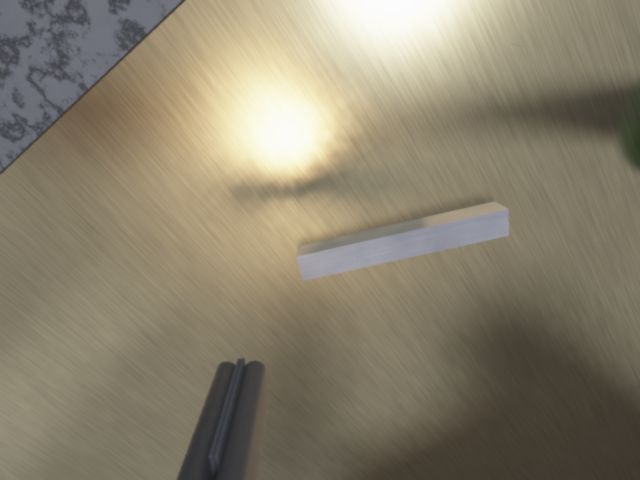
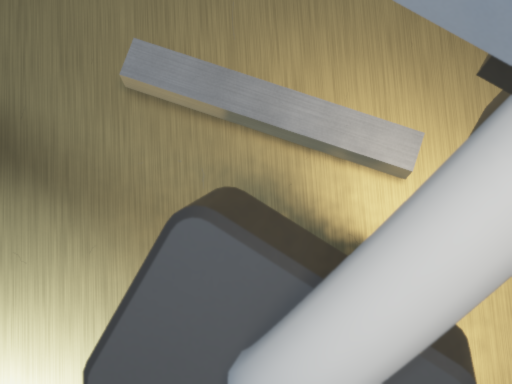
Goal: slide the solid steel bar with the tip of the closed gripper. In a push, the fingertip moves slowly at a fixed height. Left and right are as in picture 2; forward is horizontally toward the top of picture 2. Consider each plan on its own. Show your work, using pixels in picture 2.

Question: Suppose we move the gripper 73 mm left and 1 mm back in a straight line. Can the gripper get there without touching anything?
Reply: Path of the gripper's tip: (495, 140) to (242, 143)
Height above the table: 146 mm to 146 mm
Nothing is in the way.
Answer: Yes

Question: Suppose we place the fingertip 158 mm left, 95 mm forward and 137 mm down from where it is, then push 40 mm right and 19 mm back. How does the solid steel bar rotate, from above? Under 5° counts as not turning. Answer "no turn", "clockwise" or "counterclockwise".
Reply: Center of mass: (270, 109)
Path: (70, 20) to (154, 58)
Looking along the push, its line passes 1 mm right of the center of mass.
That leaves almost no lever to turn it.
Answer: no turn

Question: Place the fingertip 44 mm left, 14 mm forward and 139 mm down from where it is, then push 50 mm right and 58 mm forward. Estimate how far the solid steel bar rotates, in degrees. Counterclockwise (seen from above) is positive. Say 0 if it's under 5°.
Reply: Center of mass: (270, 109)
Path: (311, 187) to (415, 68)
Looking along the push, its line passes 38 mm right of the center of mass.
Pushing on the right turns it counterclockwise.
Answer: 35
